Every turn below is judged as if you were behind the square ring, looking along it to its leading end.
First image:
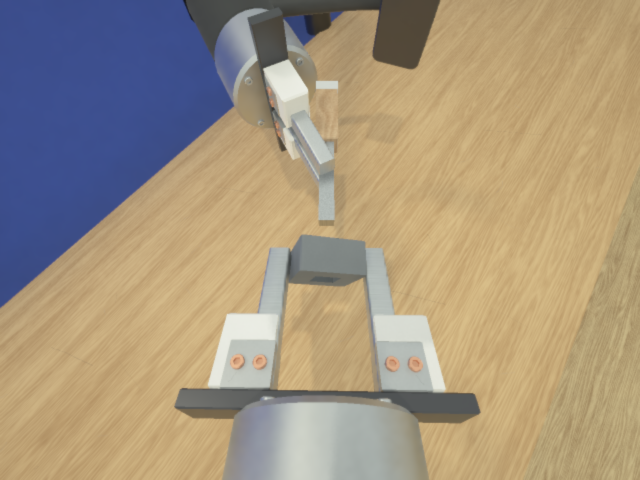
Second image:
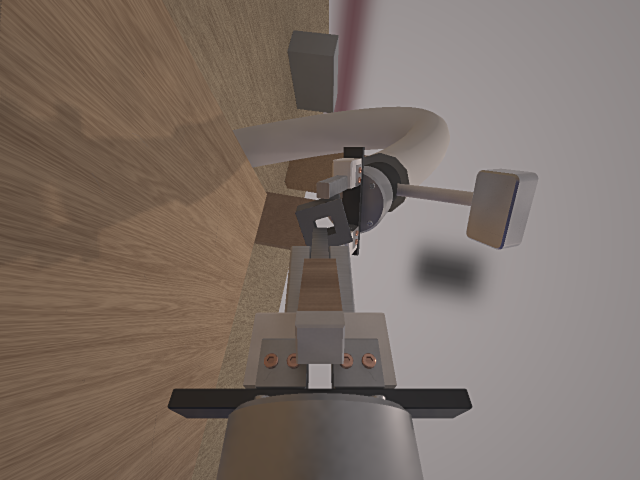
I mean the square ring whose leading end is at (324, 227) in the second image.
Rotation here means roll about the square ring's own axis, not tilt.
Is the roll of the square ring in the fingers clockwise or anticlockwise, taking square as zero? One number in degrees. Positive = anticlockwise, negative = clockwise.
-17
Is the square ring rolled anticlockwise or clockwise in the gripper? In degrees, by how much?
clockwise, 17 degrees
